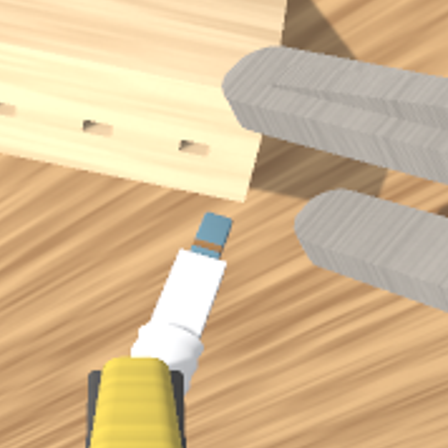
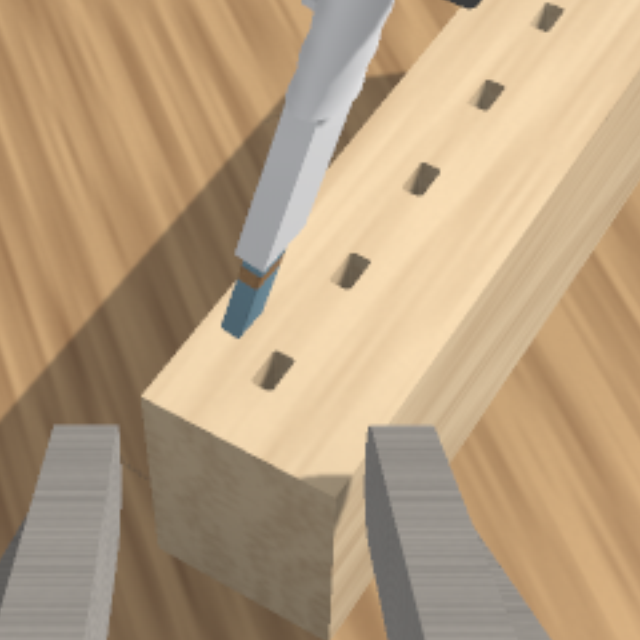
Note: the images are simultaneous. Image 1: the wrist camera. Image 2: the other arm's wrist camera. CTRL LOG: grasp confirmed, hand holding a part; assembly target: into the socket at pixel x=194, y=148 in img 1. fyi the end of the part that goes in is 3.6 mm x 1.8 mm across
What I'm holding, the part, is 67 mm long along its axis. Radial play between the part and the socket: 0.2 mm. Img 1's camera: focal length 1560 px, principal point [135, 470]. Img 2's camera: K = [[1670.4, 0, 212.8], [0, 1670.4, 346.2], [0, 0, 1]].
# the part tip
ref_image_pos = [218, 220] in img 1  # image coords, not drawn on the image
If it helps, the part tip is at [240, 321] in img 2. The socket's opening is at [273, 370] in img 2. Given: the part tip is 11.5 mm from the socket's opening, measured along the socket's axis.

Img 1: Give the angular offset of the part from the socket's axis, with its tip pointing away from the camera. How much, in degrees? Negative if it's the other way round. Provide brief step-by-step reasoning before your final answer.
If it were straight, the part would be seen about 46° from end-on
It's seen about 35° from end-on
Its rear end leans 46 - 35 = 11° nearer to the camera, so its tip points further from the camera
Answer: +11

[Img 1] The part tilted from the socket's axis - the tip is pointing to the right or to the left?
right

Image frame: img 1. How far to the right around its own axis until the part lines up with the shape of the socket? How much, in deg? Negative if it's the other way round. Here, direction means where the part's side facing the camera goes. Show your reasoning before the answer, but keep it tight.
Across its tip, its midline runs from [206, 216] to [230, 223]
Matched to the socket, that would run from [206, 216] to [230, 223]
So it's rolled about 0°
Answer: 0

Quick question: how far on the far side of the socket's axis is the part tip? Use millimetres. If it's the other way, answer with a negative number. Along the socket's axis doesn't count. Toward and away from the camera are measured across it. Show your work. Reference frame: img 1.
Img 1: tip at [218, 220], socket at [194, 148]
Img 2: tip at [240, 321], socket at [273, 370]
Let g be the gap along the axis, d the offset away from img 1's camera, and s the offset to the right in img 1
s ≈ 4.6 mm
In img 1 it looks 8.1 mm out along the axis: 0.7 g + 0.72 d - 0.01 s = 8.1
In img 2 it looks -2.4 mm across the axis (right is positive): -0.86 d - 0.51 s = -2.4
Solving: g = 11.6 mm, d = 0.1 mm
Answer: +0.1
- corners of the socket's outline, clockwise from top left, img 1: [180, 139], [211, 145], [208, 157], [178, 151]
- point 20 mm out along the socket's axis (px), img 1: [172, 263]
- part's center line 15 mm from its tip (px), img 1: [191, 289]
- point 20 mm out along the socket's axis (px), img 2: [271, 208]
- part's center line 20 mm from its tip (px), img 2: [305, 140]
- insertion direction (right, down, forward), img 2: [0.03, 0.61, 0.79]
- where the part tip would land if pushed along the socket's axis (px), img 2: [243, 409]
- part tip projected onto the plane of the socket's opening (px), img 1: [229, 155]
